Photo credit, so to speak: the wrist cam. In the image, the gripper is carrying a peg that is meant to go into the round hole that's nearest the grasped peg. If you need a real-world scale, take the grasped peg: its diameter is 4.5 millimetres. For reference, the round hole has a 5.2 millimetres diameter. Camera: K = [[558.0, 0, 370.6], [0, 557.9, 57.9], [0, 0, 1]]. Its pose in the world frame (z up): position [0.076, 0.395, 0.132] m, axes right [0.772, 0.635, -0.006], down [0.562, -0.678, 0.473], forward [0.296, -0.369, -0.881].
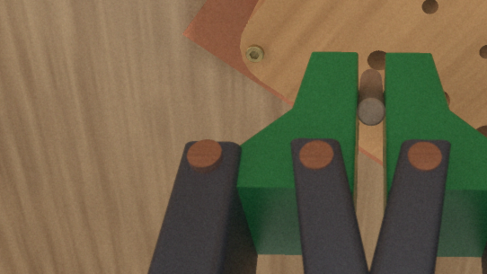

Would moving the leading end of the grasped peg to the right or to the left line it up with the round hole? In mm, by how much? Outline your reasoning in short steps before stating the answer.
Tip at (371, 79), round hole at (378, 60)
Gap along the axis ≈ 10.8 mm
Pushed straight in, it lands at (371, 55)
Its miss has a component of 7.4 px to the left
Scale that way ≈ 4.34 px/mm
Offset = 7.4 / 4.34 = 1.7 mm
Answer: Right, 1.7 mm
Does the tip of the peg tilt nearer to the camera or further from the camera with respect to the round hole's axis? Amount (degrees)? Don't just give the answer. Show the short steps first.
If it were straight, the peg would be seen about 30° from end-on
It's seen about 10° from end-on
Its tail end leans 30 - 10 = 20° nearer to the camera, so its tip points further from the camera
Answer: Further, 20 deg
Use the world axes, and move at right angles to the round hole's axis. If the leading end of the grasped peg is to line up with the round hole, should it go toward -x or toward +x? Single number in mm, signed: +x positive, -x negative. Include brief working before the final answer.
Move to the right ≈ 1.7 mm, along [0.77, 0.64, 0.00]
Move further from the camera ≈ 1.4 mm, along [0.64, -0.77, 0.00]
x: 1.7 × 0.77 + 1.4 × 0.64 = 2.2 mm
Answer: 2.2
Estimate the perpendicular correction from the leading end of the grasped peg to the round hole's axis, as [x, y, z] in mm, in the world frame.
[2.2, 0.0, 0.0]
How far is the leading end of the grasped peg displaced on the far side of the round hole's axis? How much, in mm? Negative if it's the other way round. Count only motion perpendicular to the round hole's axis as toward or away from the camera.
-1.4
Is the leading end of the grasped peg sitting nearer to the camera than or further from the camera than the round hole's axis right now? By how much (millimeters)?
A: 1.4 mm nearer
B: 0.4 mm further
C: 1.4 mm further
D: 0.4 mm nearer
A
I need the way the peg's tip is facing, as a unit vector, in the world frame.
[0.22, -0.28, -0.94]
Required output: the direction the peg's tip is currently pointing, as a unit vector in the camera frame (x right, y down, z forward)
[0.00, -0.13, 0.99]
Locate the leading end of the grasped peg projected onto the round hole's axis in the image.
(379, 84)
